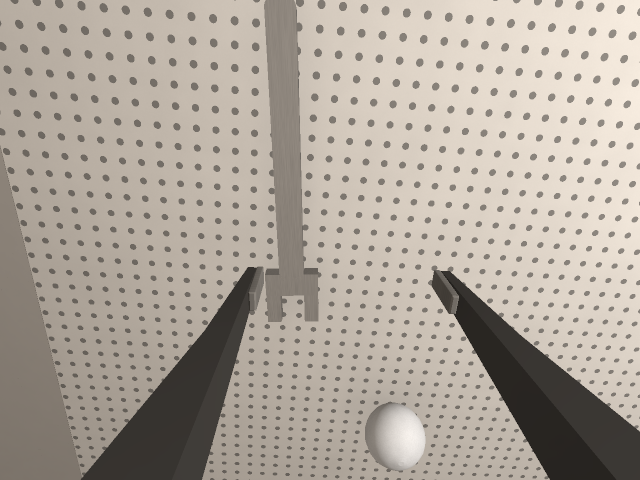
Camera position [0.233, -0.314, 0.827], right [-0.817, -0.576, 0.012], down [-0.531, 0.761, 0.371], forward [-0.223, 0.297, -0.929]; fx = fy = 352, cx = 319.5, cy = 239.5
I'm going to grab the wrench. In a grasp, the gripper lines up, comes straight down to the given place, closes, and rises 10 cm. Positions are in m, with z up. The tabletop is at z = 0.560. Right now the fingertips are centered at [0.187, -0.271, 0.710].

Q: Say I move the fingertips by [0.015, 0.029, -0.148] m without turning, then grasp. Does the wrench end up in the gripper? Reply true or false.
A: true

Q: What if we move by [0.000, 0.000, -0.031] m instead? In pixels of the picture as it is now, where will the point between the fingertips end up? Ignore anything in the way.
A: [342, 244]

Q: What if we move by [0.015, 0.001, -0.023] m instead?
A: [314, 234]
